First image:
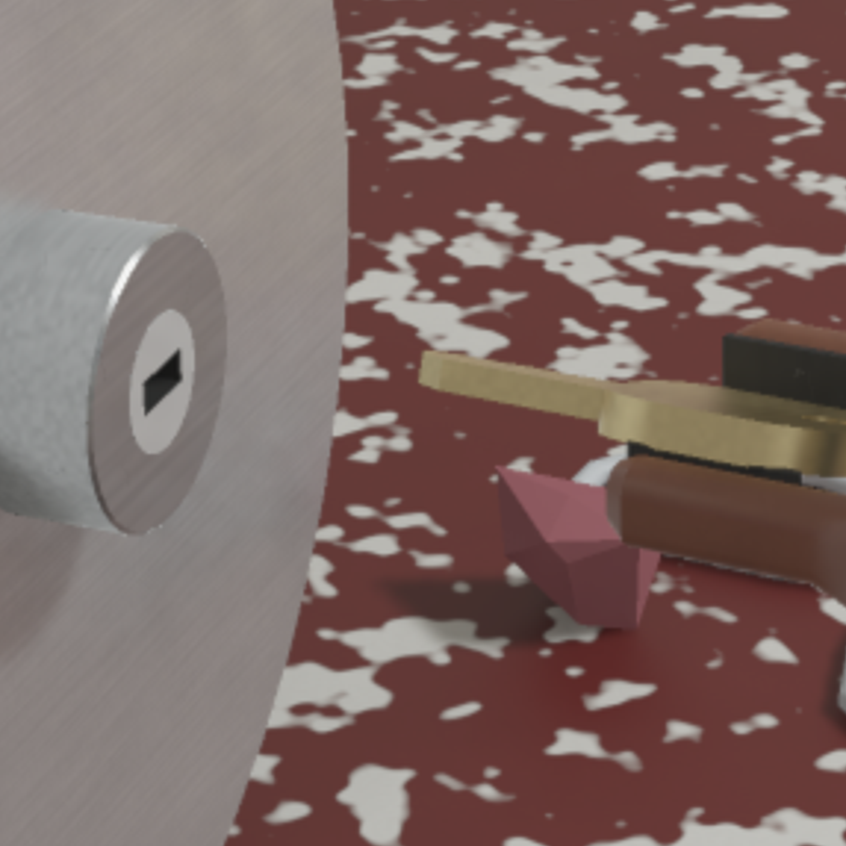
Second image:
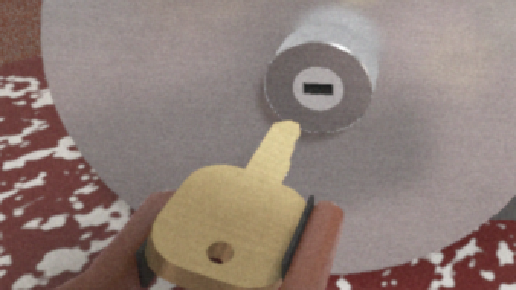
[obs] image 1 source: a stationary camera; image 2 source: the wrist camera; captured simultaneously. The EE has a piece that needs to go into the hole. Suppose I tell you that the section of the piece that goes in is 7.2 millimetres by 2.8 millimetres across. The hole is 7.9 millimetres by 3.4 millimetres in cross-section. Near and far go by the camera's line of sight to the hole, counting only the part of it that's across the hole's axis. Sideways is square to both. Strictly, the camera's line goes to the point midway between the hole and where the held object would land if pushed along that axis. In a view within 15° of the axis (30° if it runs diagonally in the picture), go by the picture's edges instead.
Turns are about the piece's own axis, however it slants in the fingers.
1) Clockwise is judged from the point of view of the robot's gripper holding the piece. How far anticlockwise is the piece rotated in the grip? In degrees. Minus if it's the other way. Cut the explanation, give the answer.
-22
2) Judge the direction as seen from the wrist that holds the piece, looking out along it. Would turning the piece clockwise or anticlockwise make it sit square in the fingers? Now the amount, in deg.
Anticlockwise, 22°
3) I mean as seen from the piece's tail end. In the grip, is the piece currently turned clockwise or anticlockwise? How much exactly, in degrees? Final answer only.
Clockwise, 22°
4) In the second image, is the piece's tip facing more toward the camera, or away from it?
Away
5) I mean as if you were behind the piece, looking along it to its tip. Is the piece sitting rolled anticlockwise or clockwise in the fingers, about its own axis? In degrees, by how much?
Clockwise, 22°
